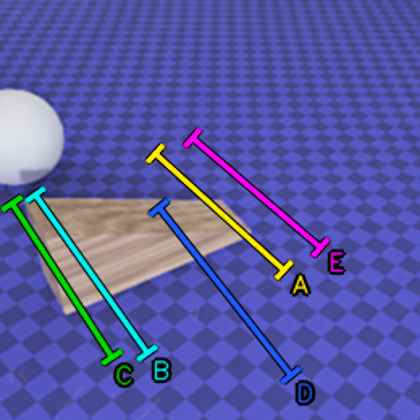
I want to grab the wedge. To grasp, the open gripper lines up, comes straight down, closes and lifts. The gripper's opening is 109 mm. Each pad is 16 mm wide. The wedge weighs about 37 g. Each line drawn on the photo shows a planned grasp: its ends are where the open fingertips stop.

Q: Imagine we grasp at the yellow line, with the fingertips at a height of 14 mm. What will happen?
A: The fingers miss it, and close on air.
